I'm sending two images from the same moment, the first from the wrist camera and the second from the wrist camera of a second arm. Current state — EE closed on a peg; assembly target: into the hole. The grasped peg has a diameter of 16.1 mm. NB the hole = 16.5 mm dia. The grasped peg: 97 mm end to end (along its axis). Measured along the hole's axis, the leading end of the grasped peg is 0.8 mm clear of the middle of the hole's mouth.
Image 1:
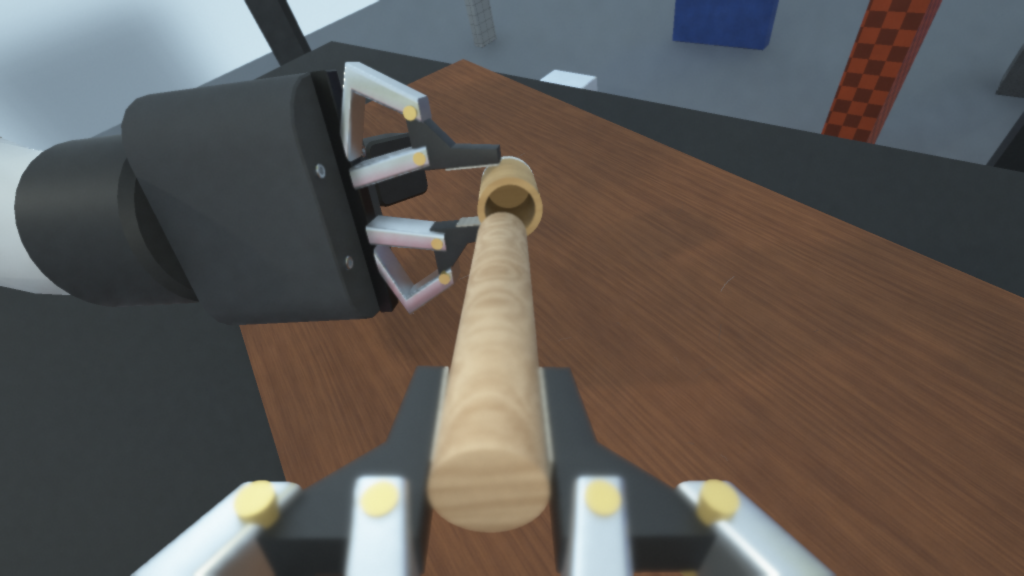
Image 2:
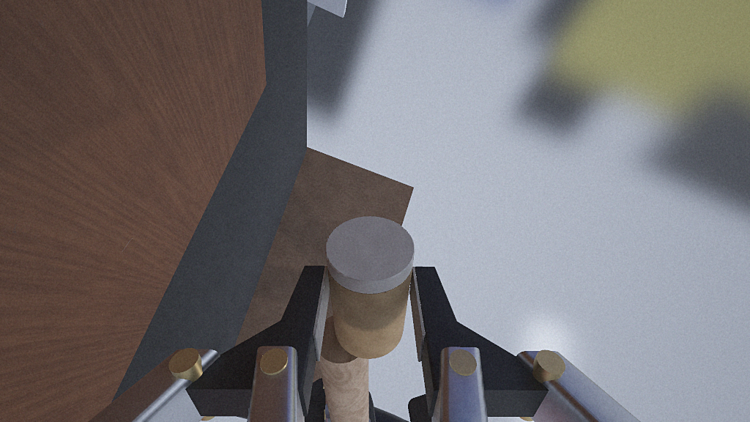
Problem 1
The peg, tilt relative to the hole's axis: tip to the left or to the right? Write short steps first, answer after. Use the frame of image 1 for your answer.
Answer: Tip at [502, 235]
50 mm back along its center line: [498, 312]
If it were straight, that would be at [504, 312]
The difference has a component of 5.8 px to the left
At about 4.39 px/mm, that's 5.8 / 4.39 = 1.3 mm
Its rear end leans asin(1.3 / 50) = 1° that way, so its tip points to the right
So: Right
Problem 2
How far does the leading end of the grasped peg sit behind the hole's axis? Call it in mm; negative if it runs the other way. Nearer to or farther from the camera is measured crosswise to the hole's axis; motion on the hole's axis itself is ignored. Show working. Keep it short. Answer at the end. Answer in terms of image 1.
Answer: Image 1: tip at [502, 235], hole at [510, 210]
Image 2: tip at [341, 336], hole at [369, 324]
Let g be the gap along the axis, d the offset away from image 1's camera, and s the offset to the right in image 1
s ≈ -2.9 mm
In image 1 it looks 8.1 mm out along the axis: 0.29 g + 0.96 d + 0.03 s = 8.1
In image 2 it looks 3.5 mm out along the axis: 0.5 g + 0.06 d - 0.86 s = 3.5
Solving: g = 1.0 mm, d = 8.2 mm
So: 8.2
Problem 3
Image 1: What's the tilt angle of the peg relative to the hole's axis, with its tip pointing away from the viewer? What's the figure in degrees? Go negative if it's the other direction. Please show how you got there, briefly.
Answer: If it were straight, the peg would be seen about 20° from end-on
It's seen about 20° from end-on
Its rear end leans 20 - 20 = 0°
So: 0
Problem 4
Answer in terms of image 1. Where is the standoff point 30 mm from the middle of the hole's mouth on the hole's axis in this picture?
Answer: [512, 244]
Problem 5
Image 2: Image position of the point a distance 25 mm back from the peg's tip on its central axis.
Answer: [345, 374]
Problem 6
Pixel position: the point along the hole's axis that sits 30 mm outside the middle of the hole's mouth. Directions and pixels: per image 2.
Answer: [368, 367]
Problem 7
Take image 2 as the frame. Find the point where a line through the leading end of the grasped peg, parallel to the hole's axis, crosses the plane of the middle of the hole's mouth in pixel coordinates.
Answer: [341, 335]
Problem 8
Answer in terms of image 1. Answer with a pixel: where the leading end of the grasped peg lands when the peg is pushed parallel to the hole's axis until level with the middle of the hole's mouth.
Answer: [502, 235]
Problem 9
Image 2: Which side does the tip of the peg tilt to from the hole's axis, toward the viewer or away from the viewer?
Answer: Away
